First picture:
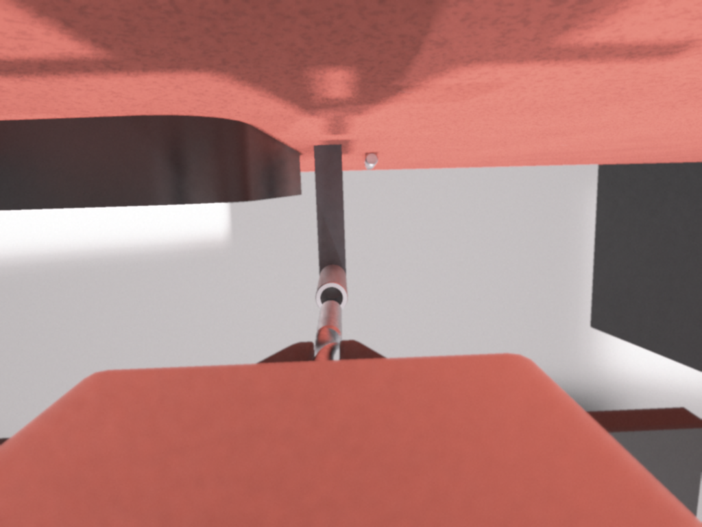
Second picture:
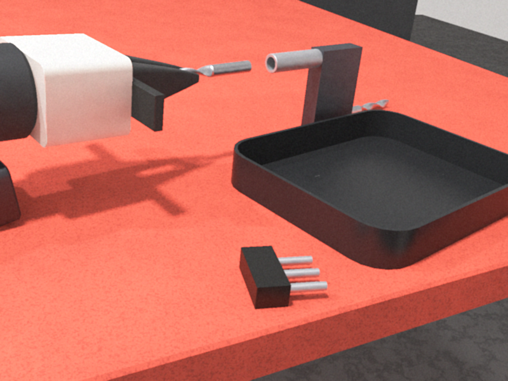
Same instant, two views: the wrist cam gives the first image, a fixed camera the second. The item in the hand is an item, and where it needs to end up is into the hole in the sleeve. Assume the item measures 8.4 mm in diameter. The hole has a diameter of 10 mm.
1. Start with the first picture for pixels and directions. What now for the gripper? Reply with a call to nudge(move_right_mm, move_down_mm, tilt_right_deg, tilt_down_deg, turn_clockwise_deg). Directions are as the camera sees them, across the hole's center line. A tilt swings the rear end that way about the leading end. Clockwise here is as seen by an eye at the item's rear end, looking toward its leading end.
nudge(0.0, 0.0, 0, 0, 0)
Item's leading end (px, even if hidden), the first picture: (330, 310)
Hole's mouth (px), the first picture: (331, 298)
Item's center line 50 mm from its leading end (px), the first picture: (327, 355)
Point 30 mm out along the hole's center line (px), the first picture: (330, 317)
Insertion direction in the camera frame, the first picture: [-0.03, -0.16, 0.99]
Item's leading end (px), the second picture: (249, 66)
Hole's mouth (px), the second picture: (271, 63)
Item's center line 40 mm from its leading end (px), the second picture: (202, 71)
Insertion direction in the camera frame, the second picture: [0.78, -0.21, 0.59]
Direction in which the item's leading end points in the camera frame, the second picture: [0.77, -0.22, 0.60]
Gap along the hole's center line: 20.6 mm
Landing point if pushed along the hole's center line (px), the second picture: (270, 63)
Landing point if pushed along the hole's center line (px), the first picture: (331, 298)
